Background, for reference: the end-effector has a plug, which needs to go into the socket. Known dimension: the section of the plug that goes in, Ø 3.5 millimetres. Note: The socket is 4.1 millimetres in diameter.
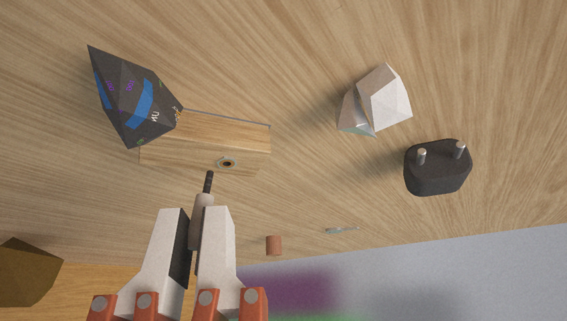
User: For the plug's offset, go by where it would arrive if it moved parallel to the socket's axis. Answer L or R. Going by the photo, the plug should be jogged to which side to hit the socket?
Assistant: R
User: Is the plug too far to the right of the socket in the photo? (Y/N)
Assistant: N
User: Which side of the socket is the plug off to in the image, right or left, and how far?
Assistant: Left, 7.8 mm
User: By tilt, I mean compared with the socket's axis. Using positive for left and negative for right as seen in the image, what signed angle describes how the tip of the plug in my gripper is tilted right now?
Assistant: -9°
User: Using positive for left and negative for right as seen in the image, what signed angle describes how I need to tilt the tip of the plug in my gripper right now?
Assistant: 9°
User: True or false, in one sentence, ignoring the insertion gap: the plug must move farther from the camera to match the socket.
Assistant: False, it must not move farther from the camera.
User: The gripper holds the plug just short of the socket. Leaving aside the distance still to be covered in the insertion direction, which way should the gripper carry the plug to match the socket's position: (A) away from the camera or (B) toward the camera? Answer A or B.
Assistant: B
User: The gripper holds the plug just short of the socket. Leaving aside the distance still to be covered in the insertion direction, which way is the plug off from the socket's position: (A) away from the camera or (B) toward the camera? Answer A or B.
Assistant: A
